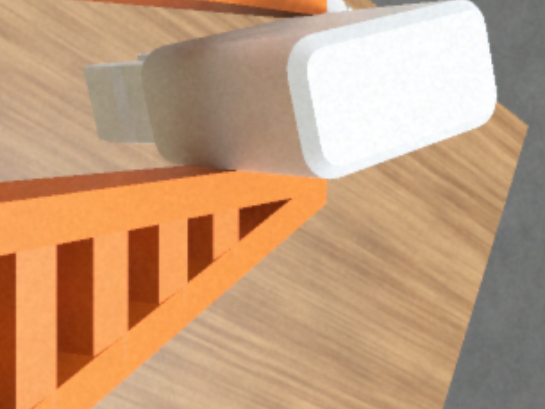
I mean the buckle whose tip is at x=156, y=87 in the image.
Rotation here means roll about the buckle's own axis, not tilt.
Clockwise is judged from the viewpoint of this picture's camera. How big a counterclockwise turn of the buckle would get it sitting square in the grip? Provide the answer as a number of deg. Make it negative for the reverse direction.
-13
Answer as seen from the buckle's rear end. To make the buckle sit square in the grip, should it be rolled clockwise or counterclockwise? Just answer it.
clockwise
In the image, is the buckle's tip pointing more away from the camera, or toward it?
away
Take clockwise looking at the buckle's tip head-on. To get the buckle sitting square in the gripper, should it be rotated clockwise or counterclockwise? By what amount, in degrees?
counterclockwise, 13°
